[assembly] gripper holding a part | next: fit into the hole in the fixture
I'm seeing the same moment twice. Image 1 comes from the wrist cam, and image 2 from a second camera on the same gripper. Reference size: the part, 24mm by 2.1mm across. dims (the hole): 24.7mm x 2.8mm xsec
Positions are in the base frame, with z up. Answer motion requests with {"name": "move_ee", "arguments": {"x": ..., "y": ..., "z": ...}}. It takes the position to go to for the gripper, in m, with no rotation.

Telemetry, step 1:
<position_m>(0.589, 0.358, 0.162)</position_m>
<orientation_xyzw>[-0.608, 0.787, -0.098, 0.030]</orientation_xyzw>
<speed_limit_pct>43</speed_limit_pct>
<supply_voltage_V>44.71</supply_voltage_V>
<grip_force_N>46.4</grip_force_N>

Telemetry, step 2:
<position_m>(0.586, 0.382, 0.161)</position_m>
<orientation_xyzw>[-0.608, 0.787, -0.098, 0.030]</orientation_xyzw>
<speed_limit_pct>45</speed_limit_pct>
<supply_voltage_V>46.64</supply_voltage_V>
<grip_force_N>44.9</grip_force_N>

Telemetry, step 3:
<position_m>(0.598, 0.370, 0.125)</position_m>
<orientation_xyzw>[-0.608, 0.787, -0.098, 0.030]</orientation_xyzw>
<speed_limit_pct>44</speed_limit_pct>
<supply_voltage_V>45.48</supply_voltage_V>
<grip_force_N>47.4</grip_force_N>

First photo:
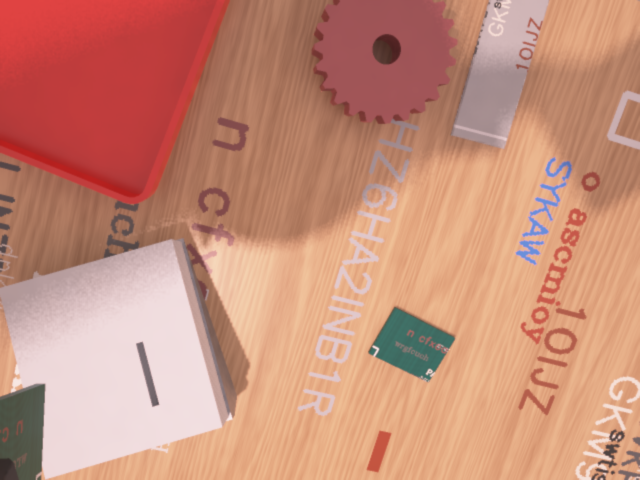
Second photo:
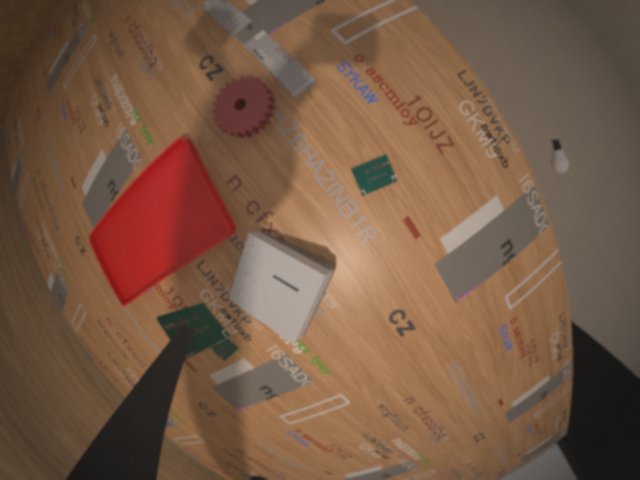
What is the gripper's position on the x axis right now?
0.598
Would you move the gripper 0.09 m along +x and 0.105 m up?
{"name": "move_ee", "arguments": {"x": 0.688, "y": 0.370, "z": 0.230}}
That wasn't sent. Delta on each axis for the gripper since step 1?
(0.009, 0.012, -0.037)
